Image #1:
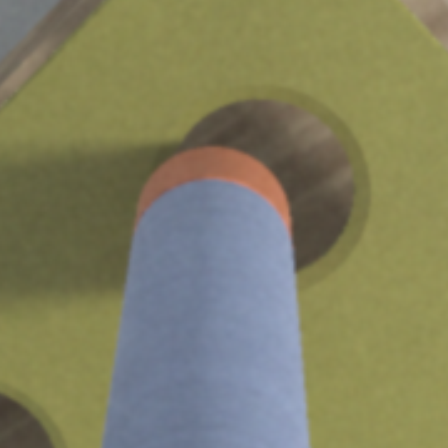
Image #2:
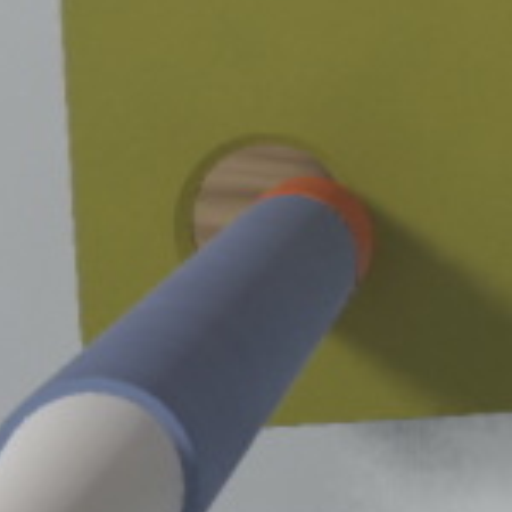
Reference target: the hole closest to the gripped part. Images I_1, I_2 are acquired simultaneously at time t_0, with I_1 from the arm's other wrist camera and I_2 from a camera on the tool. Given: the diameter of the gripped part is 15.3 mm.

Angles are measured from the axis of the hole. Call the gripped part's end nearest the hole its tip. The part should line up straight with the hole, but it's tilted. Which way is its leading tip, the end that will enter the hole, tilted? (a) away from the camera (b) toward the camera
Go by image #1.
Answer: b
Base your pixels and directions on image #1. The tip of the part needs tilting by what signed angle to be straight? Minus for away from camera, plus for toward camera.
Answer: -3°
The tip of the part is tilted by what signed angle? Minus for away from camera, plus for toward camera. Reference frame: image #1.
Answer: +3°
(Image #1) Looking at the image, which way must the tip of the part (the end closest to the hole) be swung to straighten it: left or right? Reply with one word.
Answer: right
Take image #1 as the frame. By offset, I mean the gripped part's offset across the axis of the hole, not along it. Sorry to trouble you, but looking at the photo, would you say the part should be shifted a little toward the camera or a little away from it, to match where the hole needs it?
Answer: toward
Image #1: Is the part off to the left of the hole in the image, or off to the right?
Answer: It's off to the left.
